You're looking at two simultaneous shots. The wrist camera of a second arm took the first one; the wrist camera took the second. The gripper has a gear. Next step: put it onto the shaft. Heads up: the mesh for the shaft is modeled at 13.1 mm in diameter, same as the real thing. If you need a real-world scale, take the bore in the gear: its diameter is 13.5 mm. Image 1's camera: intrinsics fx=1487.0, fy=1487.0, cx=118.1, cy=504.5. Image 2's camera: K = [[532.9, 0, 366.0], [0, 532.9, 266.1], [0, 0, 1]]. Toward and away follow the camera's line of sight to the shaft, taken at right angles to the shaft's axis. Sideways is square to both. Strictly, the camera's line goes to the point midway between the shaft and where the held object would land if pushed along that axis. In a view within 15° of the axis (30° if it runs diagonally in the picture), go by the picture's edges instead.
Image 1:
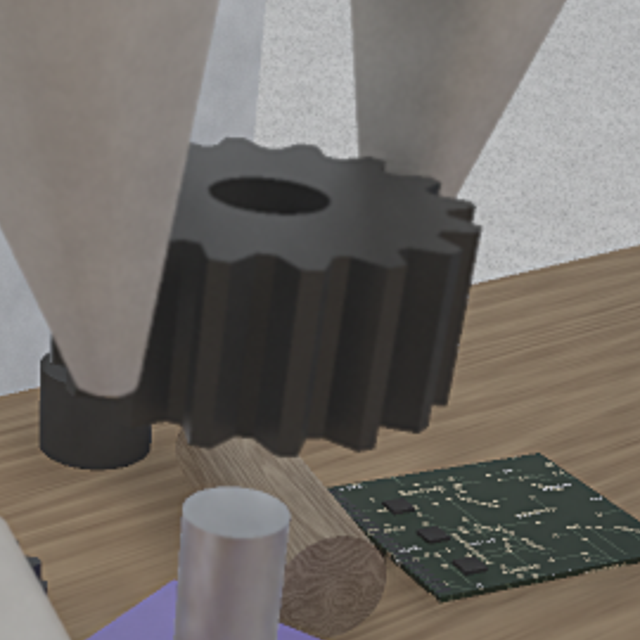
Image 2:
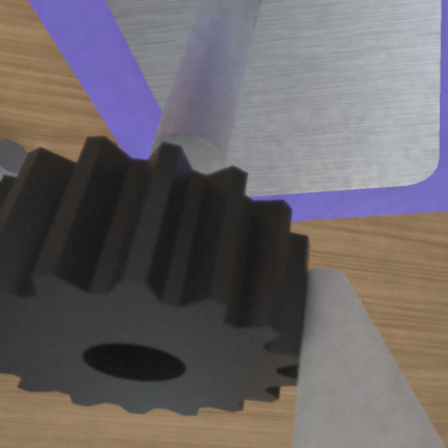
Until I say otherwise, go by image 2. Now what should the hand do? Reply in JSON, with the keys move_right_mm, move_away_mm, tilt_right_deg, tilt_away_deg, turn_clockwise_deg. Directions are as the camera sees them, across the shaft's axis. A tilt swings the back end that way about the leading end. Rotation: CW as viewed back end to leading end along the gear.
{"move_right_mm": 0.1, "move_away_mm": 0.1, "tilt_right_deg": -1, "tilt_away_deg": -2, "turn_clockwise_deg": 0}
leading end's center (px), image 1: (248,365)
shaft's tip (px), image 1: (236,511)
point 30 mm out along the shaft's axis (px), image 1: (257,276)
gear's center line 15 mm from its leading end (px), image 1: (263,240)
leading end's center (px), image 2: (165,244)
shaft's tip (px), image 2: (188,160)
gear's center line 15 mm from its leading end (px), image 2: (143,330)
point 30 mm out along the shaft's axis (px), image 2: (149,303)
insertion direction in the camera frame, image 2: [0.00, -0.82, 0.58]
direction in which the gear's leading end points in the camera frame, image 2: [0.00, -0.84, 0.55]
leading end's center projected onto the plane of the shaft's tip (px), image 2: (188,160)
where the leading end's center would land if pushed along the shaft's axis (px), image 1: (235,511)
